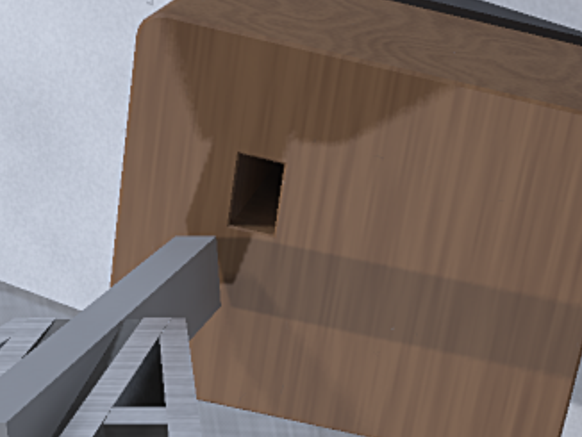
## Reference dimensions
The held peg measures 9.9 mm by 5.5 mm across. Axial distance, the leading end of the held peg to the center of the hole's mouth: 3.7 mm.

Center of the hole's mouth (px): (256, 195)
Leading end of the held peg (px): (198, 271)
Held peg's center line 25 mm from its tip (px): (148, 318)
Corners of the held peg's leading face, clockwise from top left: (175, 236), (216, 236), (221, 306), (181, 306)
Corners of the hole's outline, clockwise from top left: (239, 153), (284, 164), (273, 235), (229, 225)
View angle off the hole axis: 23 deg
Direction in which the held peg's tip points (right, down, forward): [0.00, -0.29, 0.96]
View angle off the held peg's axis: 19 deg
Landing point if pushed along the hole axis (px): (205, 261)
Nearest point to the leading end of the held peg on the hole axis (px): (250, 203)
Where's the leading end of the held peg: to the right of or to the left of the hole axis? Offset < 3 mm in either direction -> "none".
Left
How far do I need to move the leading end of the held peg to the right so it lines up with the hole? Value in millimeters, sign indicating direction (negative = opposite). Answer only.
8
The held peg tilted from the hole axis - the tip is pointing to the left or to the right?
Left
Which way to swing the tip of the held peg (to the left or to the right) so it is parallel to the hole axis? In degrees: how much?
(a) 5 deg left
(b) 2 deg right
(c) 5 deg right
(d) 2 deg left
b
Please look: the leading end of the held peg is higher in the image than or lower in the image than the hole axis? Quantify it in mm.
Lower, 10 mm
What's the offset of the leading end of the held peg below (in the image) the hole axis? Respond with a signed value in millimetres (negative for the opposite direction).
10
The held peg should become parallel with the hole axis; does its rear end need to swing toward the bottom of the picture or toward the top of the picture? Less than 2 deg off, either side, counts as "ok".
Down
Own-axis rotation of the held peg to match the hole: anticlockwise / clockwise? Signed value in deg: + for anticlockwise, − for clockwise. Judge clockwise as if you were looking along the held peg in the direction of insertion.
-13
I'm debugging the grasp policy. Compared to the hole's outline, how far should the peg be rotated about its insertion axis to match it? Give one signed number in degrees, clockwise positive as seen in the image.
13°
